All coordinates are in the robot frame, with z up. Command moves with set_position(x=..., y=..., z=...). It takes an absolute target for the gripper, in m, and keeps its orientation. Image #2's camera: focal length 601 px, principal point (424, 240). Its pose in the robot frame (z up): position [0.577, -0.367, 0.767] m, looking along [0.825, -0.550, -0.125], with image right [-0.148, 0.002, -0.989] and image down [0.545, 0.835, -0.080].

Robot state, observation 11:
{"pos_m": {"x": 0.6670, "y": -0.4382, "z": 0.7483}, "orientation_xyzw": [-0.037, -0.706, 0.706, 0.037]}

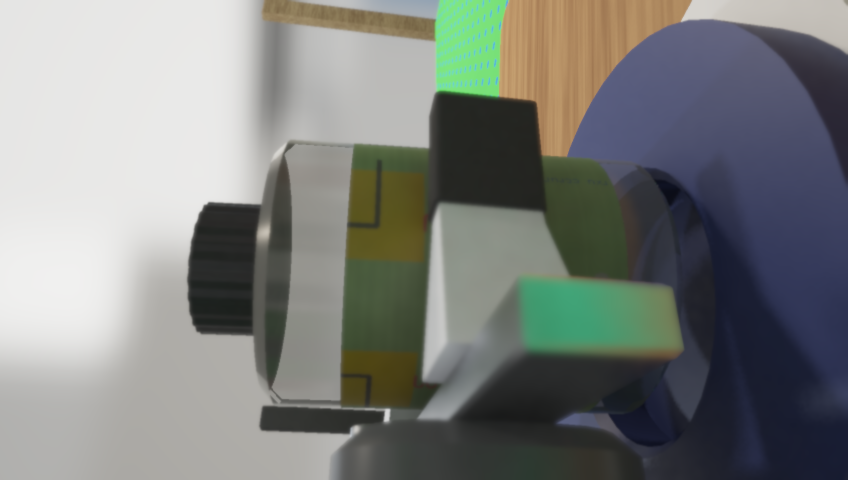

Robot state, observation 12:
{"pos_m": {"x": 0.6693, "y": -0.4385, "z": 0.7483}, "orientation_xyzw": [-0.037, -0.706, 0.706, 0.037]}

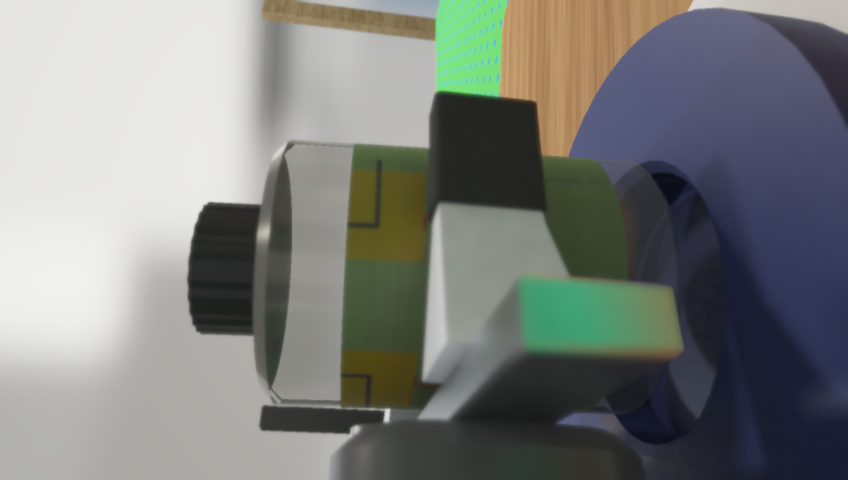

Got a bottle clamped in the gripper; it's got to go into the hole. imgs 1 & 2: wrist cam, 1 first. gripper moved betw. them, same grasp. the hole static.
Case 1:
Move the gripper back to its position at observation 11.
set_position(x=0.6670, y=-0.4382, z=0.7483)
